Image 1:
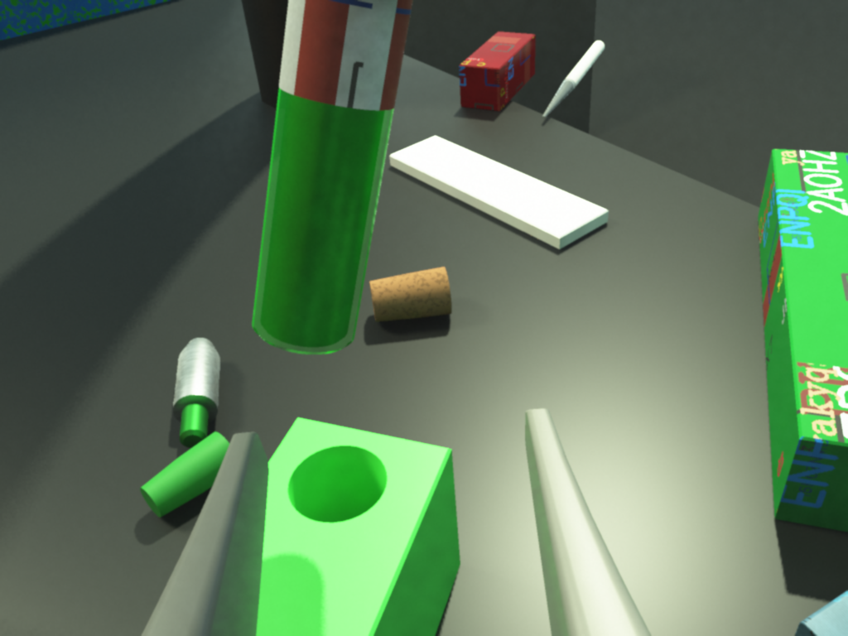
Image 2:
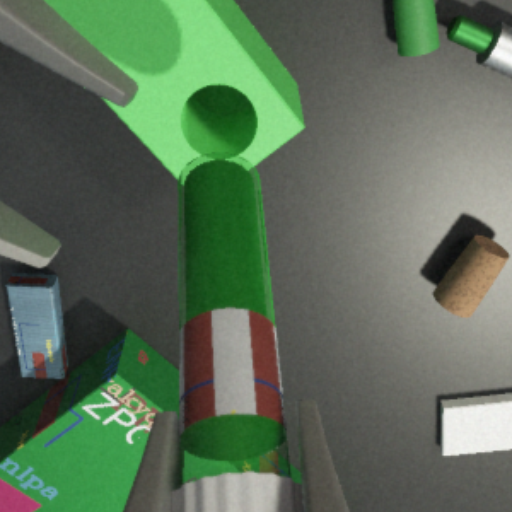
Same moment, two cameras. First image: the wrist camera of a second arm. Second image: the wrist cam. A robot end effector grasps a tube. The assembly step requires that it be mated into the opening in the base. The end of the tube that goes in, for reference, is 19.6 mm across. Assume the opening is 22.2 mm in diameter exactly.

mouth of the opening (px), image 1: (337, 482)
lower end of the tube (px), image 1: (303, 333)
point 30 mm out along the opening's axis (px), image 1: (316, 381)
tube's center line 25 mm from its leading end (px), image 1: (321, 208)
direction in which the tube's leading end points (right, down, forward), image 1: [-0.19, 0.90, 0.39]
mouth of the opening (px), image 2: (219, 123)
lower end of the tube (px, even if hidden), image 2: (219, 181)
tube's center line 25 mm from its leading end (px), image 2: (223, 261)
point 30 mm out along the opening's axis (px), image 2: (214, 162)
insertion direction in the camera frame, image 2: [-0.02, -0.56, 0.83]
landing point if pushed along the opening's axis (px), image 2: (224, 123)
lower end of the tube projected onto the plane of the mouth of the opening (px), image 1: (334, 477)
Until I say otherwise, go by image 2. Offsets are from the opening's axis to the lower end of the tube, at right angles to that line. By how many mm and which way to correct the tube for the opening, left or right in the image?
1.6 mm left
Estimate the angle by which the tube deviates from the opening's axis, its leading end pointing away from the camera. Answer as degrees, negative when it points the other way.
-20
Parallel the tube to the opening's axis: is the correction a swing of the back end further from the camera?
no
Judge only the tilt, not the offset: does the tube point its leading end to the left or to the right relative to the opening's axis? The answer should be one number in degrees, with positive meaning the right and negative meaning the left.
-6
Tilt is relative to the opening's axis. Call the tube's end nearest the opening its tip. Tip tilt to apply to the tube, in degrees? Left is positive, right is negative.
-6°
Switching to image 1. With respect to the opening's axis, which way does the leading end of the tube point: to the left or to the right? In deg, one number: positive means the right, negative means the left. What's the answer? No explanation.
-18
